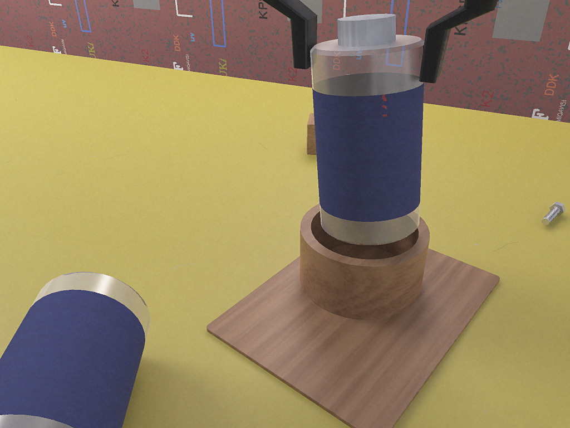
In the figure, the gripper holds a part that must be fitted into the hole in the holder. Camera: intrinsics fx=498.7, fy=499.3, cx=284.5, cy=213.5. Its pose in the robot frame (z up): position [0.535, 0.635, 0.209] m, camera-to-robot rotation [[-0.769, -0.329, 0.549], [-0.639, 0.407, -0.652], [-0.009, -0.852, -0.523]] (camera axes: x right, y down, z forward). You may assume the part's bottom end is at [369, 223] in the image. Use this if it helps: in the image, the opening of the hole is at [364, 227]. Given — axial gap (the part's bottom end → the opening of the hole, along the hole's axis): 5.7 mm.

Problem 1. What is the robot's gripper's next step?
Tilt the part's upper end 5 degrees to the right and 5 degrees nearer to the camera, pivoting on its bottom. Move the part 0.0029 m to the left and 0.0033 m further from the camera. Then push it straight in.

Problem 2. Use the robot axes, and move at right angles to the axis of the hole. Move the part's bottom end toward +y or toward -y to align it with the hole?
-y

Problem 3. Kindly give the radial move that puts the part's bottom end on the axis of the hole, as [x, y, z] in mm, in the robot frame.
[4.2, -1.5, 0.0]

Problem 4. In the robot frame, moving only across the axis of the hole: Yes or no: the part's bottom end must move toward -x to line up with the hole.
no

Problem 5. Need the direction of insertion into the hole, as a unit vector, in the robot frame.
[0.00, 0.00, -1.00]

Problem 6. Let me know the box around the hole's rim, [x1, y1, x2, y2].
[310, 200, 418, 259]

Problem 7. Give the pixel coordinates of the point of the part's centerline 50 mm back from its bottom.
[368, 142]

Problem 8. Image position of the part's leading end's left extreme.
[324, 222]

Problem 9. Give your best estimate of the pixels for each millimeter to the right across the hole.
1.7

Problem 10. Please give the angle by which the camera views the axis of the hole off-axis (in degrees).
57 degrees

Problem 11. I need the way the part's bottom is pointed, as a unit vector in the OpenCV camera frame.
[0.09, 0.90, 0.43]

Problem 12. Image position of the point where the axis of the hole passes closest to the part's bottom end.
[364, 219]
